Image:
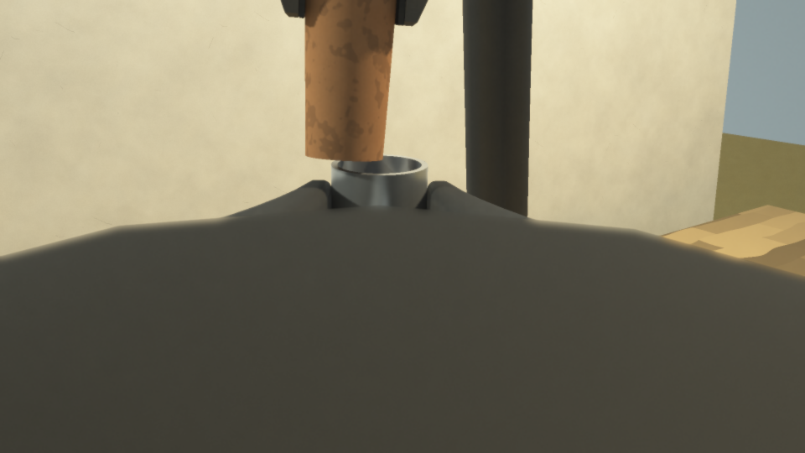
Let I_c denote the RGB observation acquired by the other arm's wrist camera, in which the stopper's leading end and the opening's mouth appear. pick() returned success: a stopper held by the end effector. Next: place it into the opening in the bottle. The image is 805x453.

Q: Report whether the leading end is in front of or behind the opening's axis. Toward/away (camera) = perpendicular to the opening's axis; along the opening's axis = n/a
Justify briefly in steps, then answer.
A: Leading end at (344, 157), opening at (379, 164)
Gap along the axis ≈ 2.6 mm
Pushed straight in, it lands at (344, 167)
Its miss has a component of 3.1 px toward the viewer
Scale that way ≈ 0.83 px/mm
Offset = 3.1 / 0.83 = 3.7 mm
=> In front

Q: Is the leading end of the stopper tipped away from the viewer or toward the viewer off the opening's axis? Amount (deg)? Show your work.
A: If it were straight, the stopper would be seen about 78° from end-on
It's seen about 85° from end-on
Its rear end leans 85 - 78 = 7° away from the viewer, so its leading end points toward the viewer
=> Toward, 7 degrees

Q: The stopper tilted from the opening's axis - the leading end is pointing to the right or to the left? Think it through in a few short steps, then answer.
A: Leading end at (344, 157)
30 mm back along its center line: (349, 35)
If it were straight, that would be at (343, 34)
The difference has a component of 6.0 px to the right
At about 4.11 px/mm, that's 6.0 / 4.11 = 1.5 mm
Its rear end leans asin(1.5 / 30) = 3° that way, so its leading end points to the left
=> Left

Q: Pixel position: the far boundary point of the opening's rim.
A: (378, 155)

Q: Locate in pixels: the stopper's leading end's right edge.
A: (382, 159)

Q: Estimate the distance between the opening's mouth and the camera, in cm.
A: 17.6 cm

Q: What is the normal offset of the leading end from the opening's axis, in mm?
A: 9.8 mm
